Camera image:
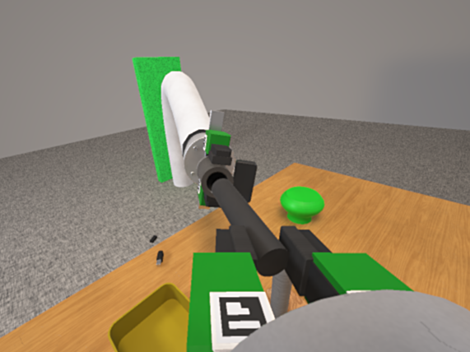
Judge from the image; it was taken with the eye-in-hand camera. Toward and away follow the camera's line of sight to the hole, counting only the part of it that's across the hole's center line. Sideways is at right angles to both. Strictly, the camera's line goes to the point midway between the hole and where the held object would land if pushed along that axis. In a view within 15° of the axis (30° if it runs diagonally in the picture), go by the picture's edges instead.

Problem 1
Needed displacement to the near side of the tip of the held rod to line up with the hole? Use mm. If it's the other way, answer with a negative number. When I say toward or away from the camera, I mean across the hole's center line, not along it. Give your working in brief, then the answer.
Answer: Leading end at [221, 188], hole at [217, 182]
Gap along the axis ≈ 24.3 mm
Pushed straight in, it lands at [217, 179]
Its miss has a component of 3.3 px to the near side
Scale that way ≈ 0.98 px/mm
Offset = 3.3 / 0.98 = 3.4 mm
Answer: -3.4

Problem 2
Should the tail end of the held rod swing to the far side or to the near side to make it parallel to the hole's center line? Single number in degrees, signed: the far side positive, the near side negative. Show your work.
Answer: If it were straight, the held rod would be seen about 24° from end-on
It's seen about 31° from end-on
Its tail end leans 31 - 24 = 7° to the far side, so its leading end points to the near side
Answer: -7

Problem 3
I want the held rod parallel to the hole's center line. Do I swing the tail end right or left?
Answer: Left
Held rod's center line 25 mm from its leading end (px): [231, 202]
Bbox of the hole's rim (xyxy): [206, 172, 228, 192]
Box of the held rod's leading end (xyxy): [211, 178, 231, 197]
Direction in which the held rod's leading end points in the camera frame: [-0.26, -0.41, 0.88]
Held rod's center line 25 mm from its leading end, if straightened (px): [228, 200]
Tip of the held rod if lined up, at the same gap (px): [222, 192]
